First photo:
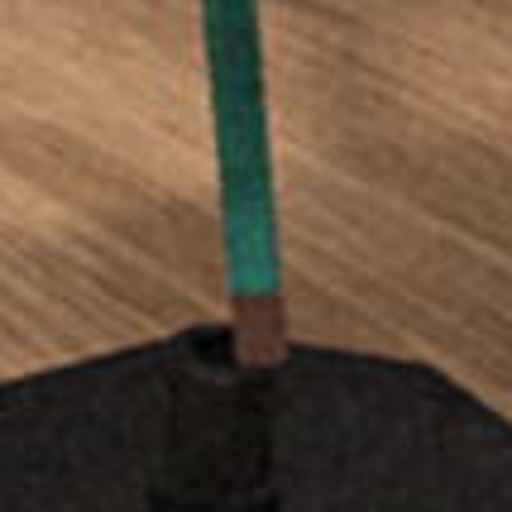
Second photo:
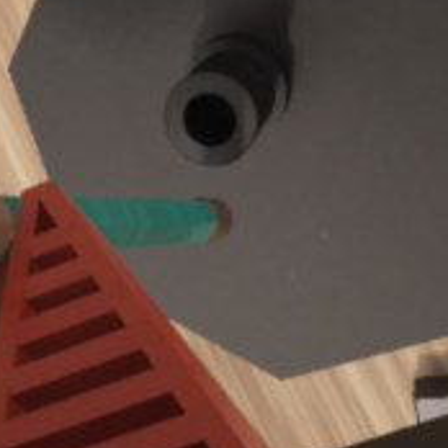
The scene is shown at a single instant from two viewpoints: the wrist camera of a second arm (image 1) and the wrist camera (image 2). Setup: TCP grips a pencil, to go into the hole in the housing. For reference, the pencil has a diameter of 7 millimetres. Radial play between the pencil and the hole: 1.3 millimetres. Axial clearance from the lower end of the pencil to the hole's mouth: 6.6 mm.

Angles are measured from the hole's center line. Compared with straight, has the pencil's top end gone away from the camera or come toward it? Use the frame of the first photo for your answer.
Away

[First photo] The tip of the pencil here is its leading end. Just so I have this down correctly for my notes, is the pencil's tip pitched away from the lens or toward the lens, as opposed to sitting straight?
Toward

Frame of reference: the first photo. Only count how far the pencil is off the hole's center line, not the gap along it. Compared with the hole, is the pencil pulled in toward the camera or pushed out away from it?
Pulled in

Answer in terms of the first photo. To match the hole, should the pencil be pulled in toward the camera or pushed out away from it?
Pushed out

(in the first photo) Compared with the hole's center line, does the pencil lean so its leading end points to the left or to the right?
Right
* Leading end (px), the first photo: (262, 363)
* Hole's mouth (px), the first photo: (222, 349)
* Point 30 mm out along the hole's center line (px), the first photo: (232, 151)
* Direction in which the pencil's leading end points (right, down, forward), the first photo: [0.06, 0.90, 0.43]
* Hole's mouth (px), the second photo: (209, 119)
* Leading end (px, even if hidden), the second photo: (214, 219)
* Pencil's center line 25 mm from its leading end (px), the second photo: (168, 220)
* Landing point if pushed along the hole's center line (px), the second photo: (221, 207)
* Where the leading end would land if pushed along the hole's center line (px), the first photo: (259, 405)

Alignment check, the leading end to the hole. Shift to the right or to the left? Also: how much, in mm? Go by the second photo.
2 mm left

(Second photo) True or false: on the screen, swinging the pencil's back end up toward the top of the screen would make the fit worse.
True

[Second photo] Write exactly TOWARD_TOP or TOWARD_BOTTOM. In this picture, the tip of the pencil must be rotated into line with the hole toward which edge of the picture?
TOWARD_TOP
